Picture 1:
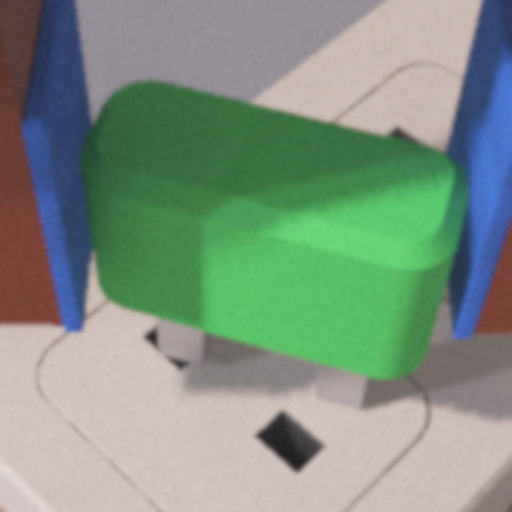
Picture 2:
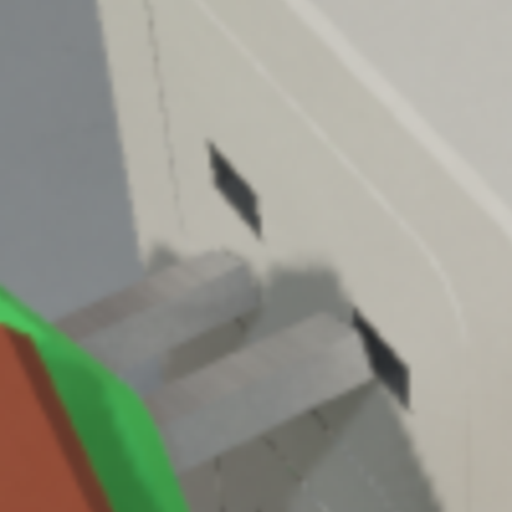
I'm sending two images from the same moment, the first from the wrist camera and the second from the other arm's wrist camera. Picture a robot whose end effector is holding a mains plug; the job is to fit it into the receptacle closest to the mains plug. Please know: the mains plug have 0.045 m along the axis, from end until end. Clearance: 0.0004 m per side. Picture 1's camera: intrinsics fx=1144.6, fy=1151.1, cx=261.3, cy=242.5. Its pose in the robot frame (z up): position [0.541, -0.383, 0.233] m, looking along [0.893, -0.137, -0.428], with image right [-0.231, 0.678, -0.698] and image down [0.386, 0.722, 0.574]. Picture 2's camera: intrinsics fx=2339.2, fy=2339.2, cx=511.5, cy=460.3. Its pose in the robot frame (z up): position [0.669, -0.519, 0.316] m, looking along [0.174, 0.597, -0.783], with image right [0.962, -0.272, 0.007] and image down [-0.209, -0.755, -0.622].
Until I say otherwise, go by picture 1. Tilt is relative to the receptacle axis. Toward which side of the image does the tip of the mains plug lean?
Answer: Left
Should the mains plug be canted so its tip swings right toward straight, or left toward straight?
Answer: Right
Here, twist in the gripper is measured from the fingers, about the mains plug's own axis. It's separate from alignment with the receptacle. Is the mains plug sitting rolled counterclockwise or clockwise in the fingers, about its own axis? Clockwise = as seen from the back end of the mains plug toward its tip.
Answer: clockwise
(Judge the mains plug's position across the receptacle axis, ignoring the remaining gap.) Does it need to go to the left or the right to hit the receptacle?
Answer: left
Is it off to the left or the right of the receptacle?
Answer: right
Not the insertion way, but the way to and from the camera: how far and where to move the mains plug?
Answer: 2 mm closer to the camera
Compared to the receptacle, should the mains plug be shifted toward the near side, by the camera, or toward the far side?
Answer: Toward the near side, 2 mm.
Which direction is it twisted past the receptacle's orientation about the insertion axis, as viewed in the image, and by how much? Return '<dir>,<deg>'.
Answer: counterclockwise,27
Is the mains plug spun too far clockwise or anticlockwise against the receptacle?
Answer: anticlockwise
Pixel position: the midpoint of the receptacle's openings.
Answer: (231, 389)
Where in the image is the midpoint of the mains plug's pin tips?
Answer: (262, 371)
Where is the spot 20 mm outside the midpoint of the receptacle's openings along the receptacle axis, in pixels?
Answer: (227, 307)
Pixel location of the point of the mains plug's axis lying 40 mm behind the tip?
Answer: (272, 184)
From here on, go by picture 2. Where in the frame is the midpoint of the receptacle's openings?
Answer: (306, 272)
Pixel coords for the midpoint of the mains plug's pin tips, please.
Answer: (295, 305)
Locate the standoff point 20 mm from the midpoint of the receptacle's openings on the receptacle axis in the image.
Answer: (81, 381)
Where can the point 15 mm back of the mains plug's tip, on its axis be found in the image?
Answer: (129, 384)
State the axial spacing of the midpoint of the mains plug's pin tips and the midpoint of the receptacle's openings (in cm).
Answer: 0.1 cm
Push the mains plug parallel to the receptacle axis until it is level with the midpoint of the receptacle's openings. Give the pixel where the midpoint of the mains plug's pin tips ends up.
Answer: (301, 302)
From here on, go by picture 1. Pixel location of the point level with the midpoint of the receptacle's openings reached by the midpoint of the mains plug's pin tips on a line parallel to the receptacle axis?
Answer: (262, 373)
